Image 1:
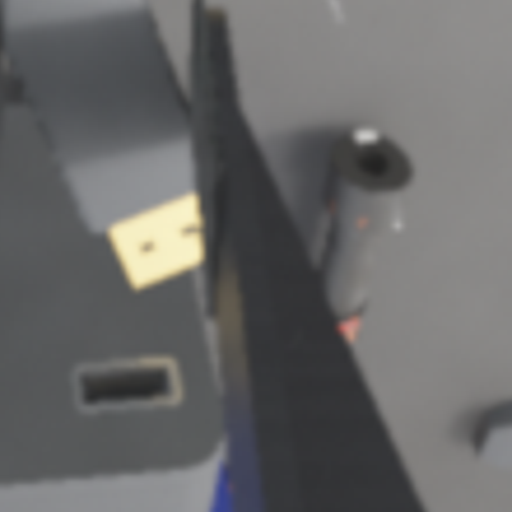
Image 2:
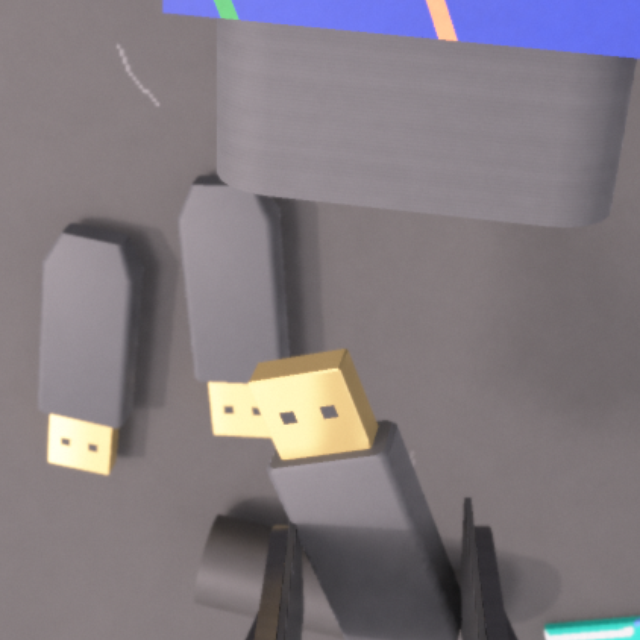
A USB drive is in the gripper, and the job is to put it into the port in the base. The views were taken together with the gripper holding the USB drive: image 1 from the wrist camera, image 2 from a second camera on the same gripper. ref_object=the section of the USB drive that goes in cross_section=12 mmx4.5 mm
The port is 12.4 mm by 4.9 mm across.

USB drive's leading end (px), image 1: x=176, y=255
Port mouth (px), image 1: x=126, y=384
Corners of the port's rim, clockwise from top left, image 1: x=78, y=370, x=169, y=363, x=175, y=397, x=82, y=405
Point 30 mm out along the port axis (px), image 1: x=145, y=234
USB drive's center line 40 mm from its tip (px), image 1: x=74, y=18
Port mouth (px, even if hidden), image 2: x=343, y=160
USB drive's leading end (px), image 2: x=297, y=365
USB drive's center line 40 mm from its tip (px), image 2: x=398, y=605
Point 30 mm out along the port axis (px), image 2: x=330, y=397
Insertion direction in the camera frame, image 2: [0.07, -0.89, -0.46]
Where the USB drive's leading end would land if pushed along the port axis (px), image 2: x=304, y=157
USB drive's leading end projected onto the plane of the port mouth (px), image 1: x=157, y=383

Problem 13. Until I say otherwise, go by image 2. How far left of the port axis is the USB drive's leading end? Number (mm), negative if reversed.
4.2

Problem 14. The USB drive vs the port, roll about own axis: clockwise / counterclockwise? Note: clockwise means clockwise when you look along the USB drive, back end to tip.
Counterclockwise

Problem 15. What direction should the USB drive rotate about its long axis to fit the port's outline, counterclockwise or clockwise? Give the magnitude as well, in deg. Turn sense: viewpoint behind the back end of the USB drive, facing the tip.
Clockwise, 5°

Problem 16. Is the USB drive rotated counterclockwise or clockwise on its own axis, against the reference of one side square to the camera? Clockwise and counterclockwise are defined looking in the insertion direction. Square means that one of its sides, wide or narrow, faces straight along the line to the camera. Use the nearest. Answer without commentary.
Counterclockwise

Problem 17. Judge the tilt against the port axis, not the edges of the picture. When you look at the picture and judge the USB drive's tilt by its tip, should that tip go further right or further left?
The tip should go further right.

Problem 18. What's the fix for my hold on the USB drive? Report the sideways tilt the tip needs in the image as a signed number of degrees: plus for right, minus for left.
22°

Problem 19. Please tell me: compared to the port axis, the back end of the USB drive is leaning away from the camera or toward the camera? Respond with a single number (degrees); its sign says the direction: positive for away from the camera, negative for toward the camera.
1

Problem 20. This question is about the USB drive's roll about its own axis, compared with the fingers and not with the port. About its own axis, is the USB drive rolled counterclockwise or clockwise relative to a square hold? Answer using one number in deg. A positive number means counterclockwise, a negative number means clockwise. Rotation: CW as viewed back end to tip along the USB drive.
12

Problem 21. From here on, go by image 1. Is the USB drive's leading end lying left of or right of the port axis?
Right

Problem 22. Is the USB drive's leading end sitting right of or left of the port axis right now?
Right
